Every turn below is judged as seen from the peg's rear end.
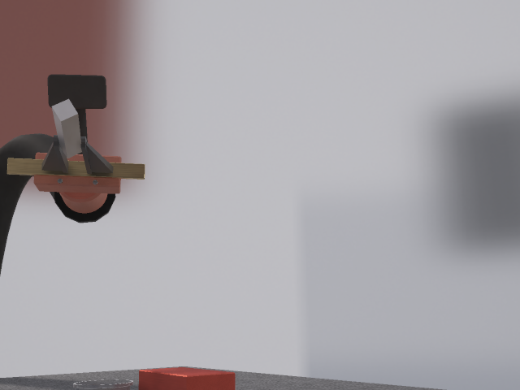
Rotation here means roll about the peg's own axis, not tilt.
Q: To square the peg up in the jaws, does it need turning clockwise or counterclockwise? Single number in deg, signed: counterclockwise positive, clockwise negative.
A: +32
